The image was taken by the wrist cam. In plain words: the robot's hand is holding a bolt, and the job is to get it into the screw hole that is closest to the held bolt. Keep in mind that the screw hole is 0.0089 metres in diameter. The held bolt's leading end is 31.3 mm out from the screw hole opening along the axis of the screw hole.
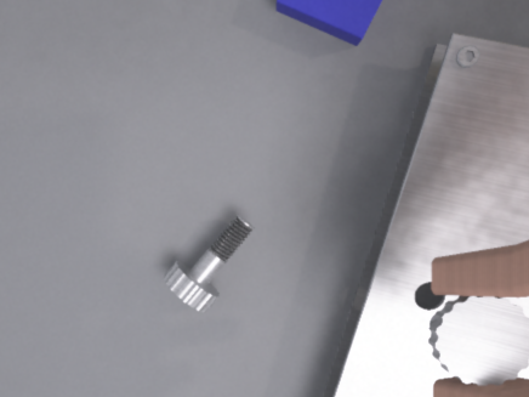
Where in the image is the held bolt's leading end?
[444, 324]
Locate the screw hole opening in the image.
[429, 296]
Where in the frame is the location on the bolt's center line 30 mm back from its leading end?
[482, 339]
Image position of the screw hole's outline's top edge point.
[431, 281]
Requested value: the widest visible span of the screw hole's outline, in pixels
32 px
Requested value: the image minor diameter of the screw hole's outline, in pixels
28 px
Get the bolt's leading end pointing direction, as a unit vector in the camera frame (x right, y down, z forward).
[0.21, -0.07, 0.97]
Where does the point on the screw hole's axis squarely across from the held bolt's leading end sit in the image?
[459, 321]
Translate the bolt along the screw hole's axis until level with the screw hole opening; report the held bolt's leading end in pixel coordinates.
[417, 298]
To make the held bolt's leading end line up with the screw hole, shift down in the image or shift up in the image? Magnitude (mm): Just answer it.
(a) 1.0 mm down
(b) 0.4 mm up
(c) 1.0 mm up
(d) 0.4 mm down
c
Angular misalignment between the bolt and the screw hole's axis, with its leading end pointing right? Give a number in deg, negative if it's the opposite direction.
+1
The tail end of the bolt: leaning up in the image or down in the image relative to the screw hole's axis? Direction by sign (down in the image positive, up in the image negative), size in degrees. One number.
-9
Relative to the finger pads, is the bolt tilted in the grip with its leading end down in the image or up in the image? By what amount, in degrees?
0 degrees
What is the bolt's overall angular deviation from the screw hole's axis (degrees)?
9 degrees
